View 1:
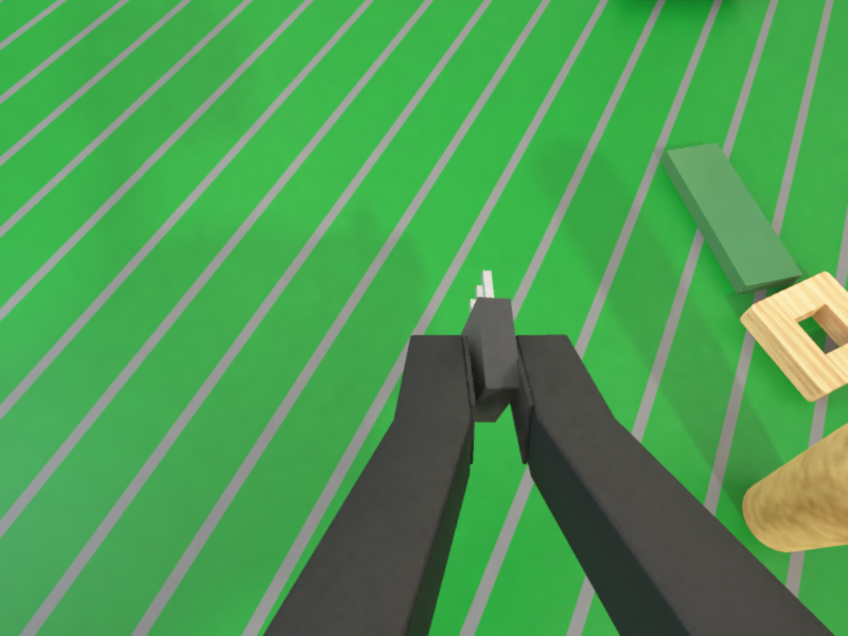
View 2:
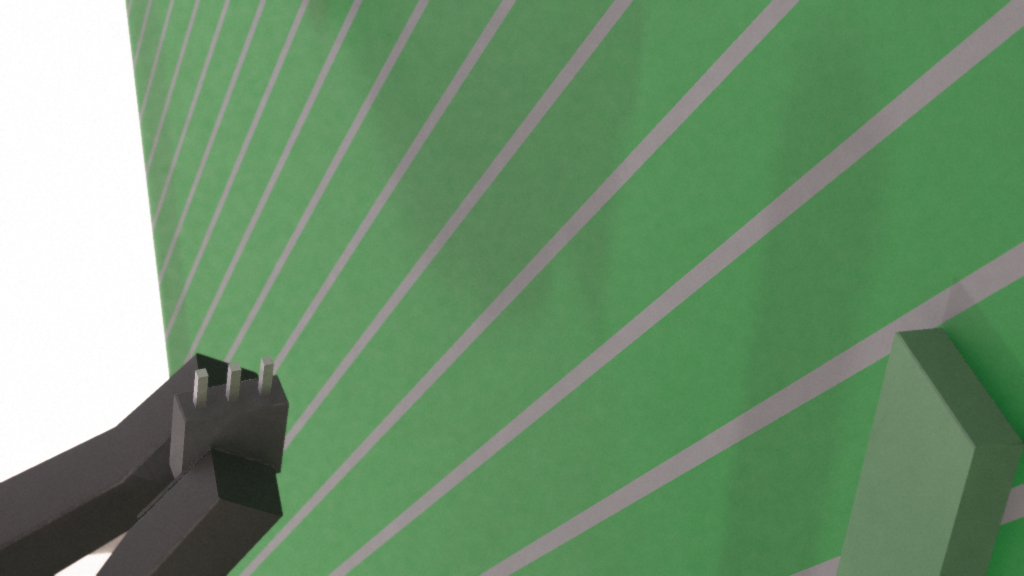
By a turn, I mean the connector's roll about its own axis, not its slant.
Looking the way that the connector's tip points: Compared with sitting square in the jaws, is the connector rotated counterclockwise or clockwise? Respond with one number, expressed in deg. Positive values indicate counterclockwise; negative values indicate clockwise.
-9
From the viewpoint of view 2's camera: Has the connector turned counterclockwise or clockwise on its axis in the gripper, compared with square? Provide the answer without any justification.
Counterclockwise
